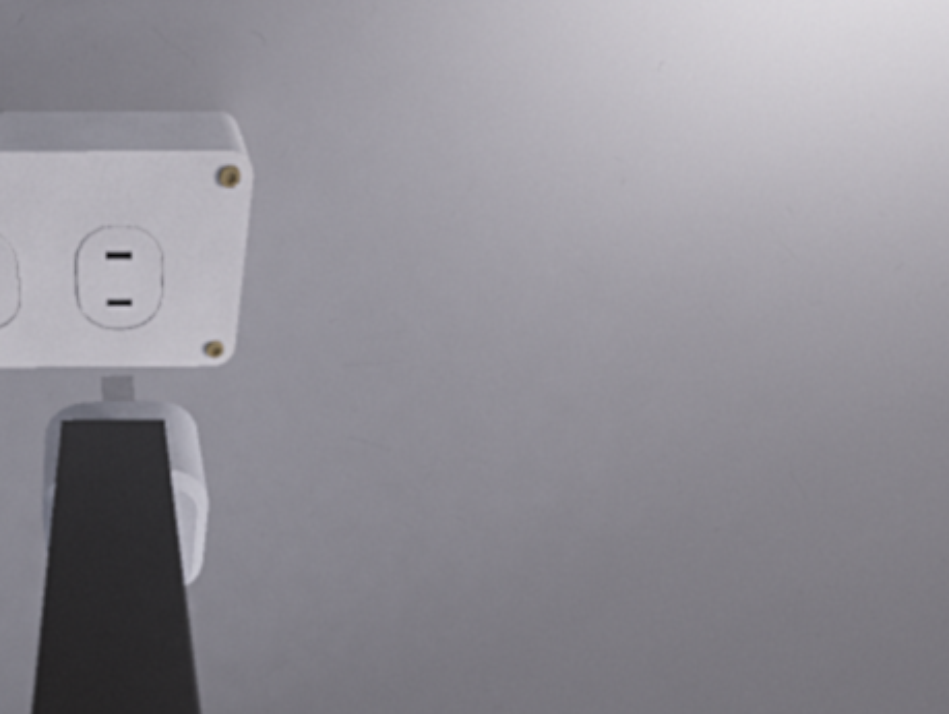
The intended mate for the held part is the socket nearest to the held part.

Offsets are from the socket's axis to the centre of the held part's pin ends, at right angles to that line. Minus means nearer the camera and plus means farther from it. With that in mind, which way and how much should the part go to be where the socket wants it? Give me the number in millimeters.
+1.9 mm
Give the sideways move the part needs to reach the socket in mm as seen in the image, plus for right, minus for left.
+0.8 mm
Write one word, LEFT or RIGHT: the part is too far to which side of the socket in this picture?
LEFT
